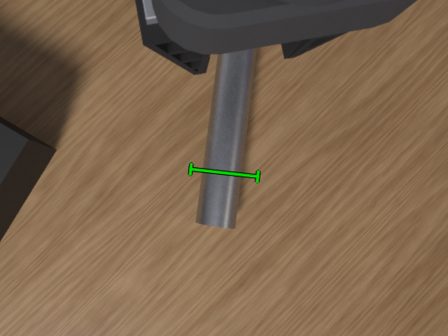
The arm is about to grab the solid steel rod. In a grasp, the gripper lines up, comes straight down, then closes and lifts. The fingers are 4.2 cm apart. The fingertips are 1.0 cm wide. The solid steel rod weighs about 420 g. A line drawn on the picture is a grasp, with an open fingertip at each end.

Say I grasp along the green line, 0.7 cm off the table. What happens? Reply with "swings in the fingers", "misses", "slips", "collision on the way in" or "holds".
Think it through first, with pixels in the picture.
Open fingertips: (190, 169) and (257, 176)
Way in: clear.
The fingers overlap it by 1.7 cm from their tips.
Width at the pads: 2.3 cm
Once gripped, the pads press on it head-on.
Weight: about 420 g
Center of mass: (227, 128), 2.7 cm horizontally from the middle of where it's gripped
The pads can hold that.
Answer: holds
